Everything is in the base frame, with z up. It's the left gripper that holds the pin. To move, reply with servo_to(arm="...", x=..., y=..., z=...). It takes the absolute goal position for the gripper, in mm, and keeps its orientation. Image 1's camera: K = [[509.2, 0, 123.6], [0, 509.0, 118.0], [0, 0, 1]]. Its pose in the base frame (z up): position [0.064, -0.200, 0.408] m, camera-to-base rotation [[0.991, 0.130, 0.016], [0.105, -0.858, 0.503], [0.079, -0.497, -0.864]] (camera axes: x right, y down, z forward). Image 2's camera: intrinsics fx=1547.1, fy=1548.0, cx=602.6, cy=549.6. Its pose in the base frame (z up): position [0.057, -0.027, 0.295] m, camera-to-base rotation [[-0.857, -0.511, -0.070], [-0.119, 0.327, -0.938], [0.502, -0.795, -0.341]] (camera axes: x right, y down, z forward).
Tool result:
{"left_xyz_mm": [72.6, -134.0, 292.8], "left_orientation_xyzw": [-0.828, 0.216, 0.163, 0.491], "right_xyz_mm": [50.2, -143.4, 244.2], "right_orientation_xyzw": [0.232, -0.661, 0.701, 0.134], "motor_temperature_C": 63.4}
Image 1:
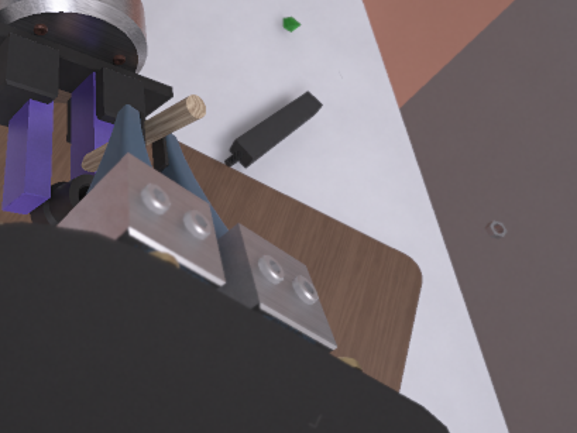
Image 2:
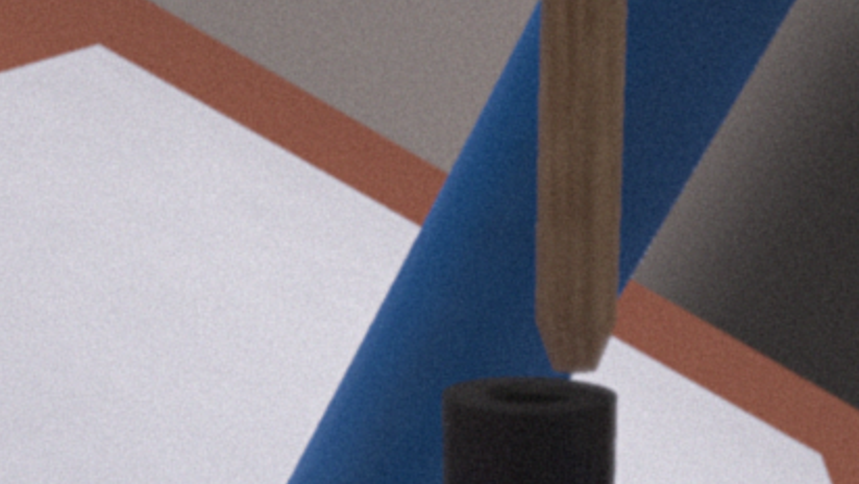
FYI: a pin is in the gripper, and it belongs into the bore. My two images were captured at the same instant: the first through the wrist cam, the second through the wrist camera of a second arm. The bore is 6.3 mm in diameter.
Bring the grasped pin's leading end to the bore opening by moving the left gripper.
servo_to(arm="left", x=74.7, y=-141.4, z=287.3)
